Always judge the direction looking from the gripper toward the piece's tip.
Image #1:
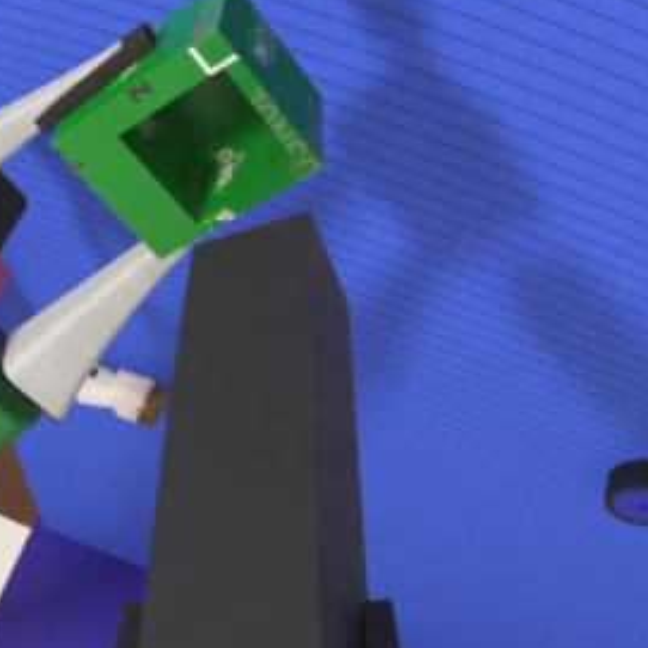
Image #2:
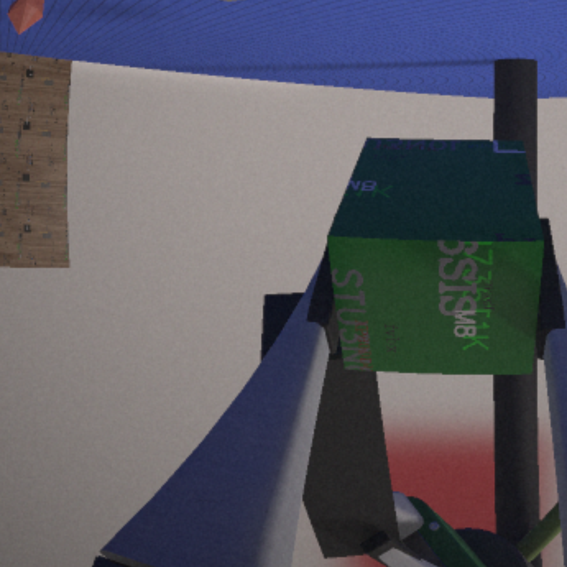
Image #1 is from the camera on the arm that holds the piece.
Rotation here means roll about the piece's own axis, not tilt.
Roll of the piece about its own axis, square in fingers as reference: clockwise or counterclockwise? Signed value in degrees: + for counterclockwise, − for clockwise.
19.5
